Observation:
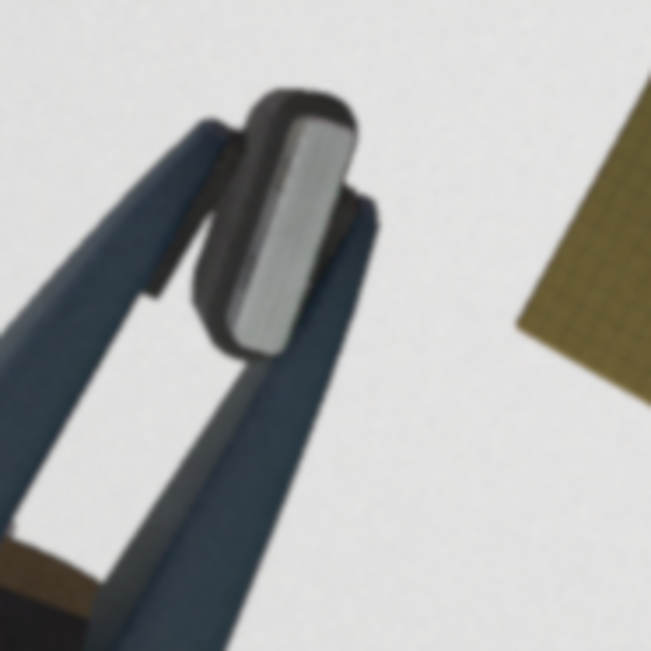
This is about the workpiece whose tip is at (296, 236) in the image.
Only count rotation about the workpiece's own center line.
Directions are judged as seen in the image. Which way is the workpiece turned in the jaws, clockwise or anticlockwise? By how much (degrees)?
9° anticlockwise
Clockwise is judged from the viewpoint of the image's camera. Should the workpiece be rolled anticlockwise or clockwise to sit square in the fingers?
Clockwise
